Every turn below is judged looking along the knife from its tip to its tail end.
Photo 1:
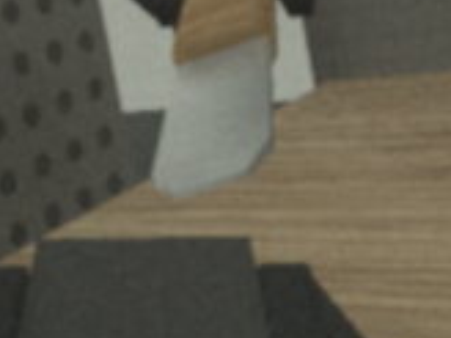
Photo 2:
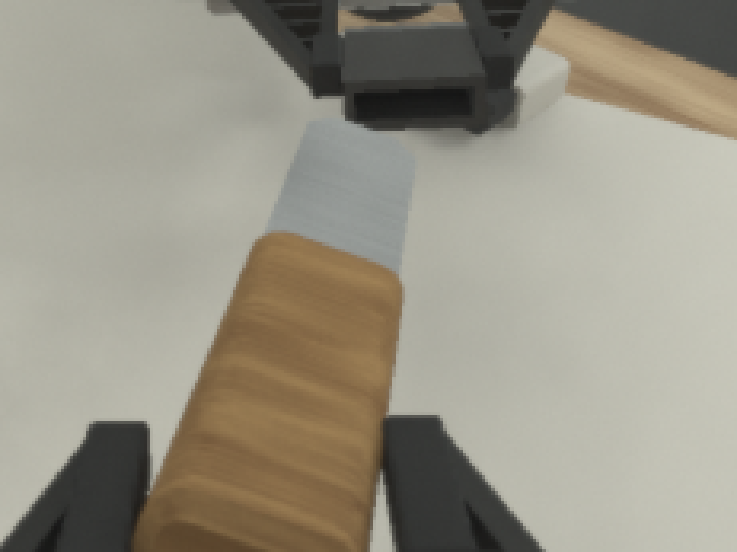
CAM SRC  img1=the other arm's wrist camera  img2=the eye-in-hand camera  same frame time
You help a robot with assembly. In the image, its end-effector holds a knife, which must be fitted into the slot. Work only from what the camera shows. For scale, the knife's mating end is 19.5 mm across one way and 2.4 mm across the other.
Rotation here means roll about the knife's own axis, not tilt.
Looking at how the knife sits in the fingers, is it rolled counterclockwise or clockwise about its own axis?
Counterclockwise

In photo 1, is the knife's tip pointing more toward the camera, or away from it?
Toward
